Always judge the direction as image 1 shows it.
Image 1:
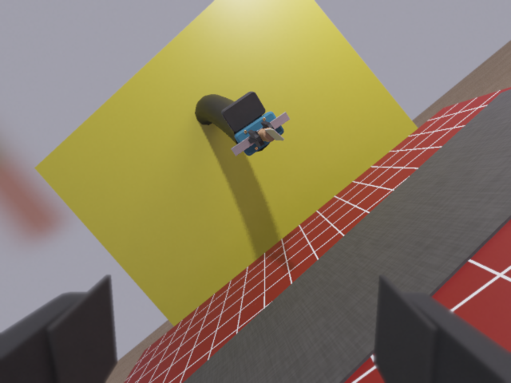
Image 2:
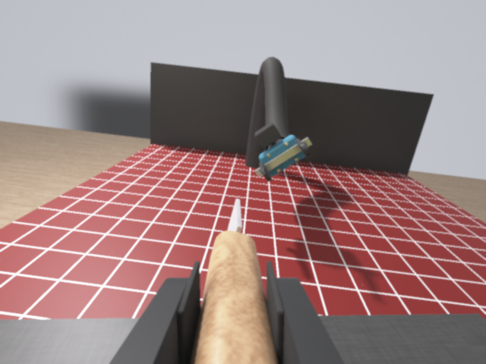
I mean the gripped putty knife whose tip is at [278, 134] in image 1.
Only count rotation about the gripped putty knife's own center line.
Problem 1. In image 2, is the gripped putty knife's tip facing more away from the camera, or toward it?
away
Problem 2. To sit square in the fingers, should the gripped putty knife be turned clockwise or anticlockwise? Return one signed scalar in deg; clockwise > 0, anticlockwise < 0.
15
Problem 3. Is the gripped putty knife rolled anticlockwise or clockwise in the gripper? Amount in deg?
anticlockwise, 15 degrees
